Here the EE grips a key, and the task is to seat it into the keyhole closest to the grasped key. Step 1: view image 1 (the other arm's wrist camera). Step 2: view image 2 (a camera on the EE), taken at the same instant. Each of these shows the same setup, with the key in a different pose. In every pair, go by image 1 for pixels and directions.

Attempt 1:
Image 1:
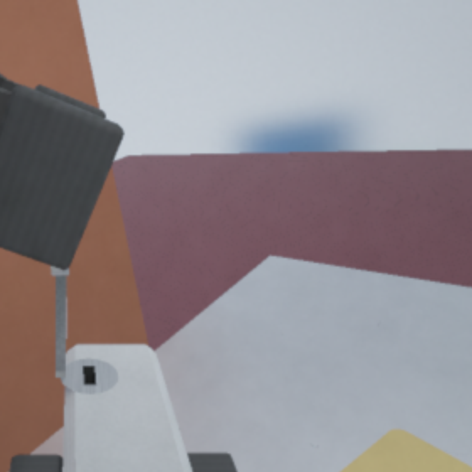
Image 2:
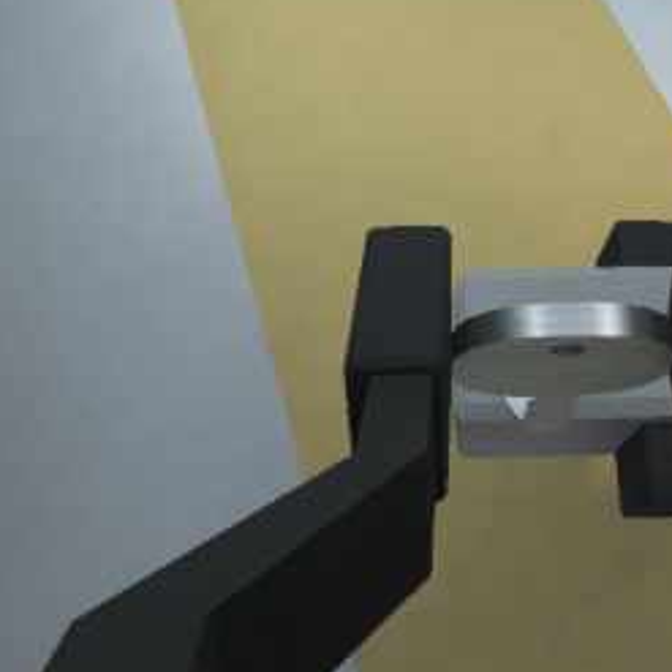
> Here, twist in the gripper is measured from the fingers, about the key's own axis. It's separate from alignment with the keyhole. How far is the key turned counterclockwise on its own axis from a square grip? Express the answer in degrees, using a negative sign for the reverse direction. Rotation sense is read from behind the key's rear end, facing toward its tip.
0
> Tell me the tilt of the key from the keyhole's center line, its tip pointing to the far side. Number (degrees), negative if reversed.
0
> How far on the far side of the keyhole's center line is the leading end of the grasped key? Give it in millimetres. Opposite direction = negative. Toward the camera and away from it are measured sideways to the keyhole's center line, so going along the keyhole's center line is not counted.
-0.1

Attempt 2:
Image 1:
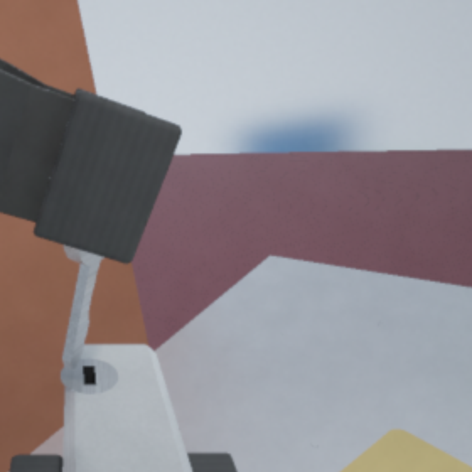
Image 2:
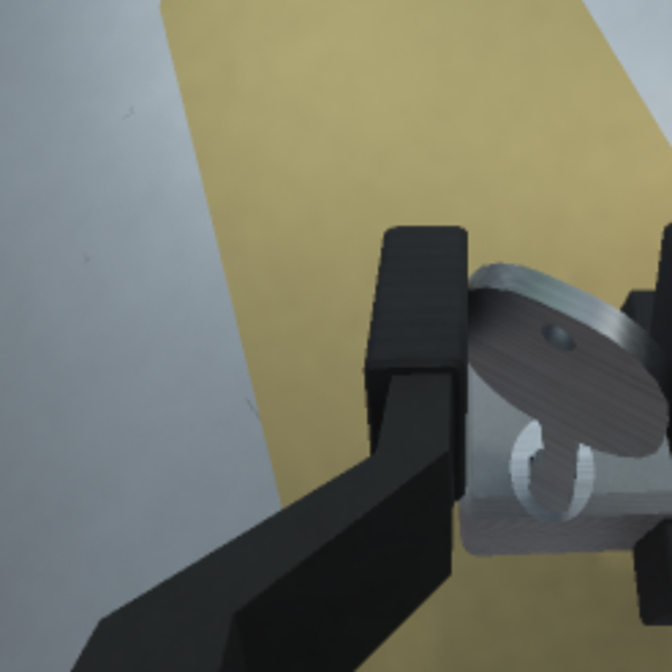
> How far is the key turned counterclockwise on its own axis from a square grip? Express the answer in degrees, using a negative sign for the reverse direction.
-27
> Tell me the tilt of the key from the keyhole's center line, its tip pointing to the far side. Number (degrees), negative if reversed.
-1
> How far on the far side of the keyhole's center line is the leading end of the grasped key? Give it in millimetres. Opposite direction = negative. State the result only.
+0.7

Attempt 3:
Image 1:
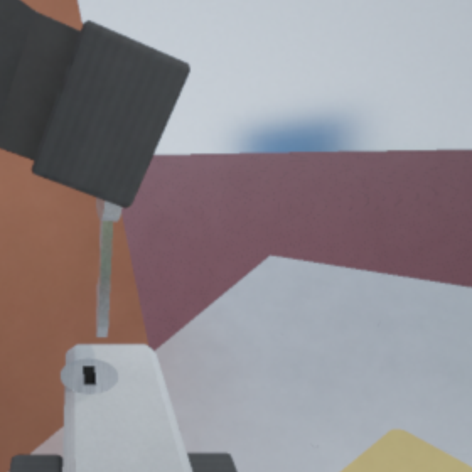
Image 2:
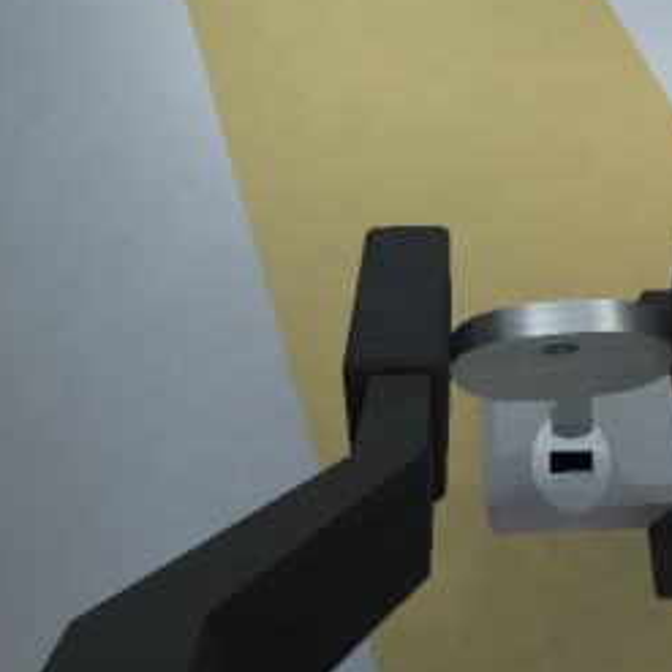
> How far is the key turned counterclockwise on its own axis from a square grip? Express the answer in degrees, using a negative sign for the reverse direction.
+1
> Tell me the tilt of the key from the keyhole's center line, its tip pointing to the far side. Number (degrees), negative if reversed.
-5
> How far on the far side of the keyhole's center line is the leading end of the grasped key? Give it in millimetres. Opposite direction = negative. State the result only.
+0.4
